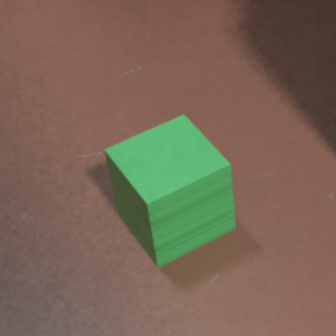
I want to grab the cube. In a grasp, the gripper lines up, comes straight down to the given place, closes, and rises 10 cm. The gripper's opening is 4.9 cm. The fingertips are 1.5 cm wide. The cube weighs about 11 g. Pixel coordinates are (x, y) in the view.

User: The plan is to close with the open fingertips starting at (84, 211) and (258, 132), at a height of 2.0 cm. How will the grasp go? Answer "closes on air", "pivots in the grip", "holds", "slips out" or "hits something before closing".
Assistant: holds
